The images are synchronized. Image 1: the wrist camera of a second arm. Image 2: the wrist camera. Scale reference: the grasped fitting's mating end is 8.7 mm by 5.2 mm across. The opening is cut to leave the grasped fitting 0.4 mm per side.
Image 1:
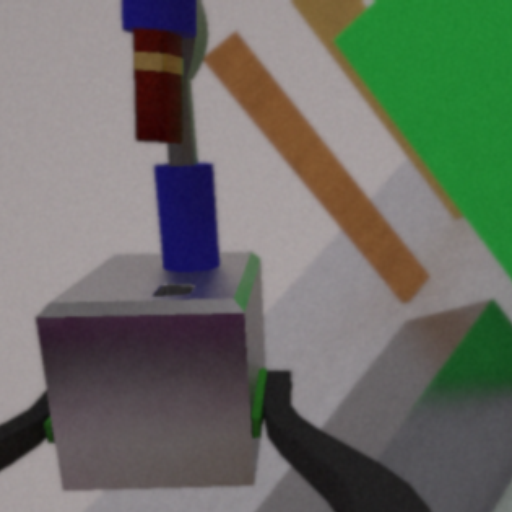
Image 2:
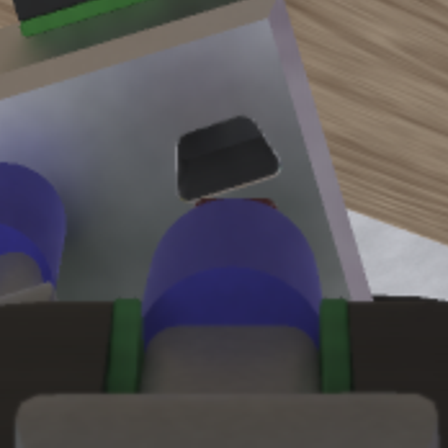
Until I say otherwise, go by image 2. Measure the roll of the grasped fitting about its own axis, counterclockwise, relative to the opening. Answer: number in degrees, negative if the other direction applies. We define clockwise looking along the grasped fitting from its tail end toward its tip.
-17

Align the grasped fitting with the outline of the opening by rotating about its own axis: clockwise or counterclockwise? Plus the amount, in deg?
counterclockwise, 17 degrees

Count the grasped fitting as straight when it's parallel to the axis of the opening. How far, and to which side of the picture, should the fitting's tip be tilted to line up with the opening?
3° to the left

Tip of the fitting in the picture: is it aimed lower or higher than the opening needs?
lower

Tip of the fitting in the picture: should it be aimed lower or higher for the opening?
higher
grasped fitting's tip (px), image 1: (161, 142)
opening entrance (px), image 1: (174, 289)
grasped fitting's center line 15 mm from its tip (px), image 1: (159, 42)
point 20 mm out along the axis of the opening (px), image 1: (164, 170)
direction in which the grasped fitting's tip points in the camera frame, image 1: [-0.06, 0.95, 0.31]
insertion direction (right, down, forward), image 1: [0.01, 0.94, 0.35]
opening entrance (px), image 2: (222, 157)
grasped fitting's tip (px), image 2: (234, 231)
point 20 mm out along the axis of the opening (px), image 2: (233, 215)
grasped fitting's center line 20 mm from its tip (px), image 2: (233, 297)
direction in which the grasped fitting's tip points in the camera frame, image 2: [-0.01, 0.03, 1.00]
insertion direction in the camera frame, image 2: [-0.06, -0.03, 1.00]
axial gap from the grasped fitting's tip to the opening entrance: 24 mm
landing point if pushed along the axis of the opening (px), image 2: (221, 157)
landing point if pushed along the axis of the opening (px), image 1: (174, 289)
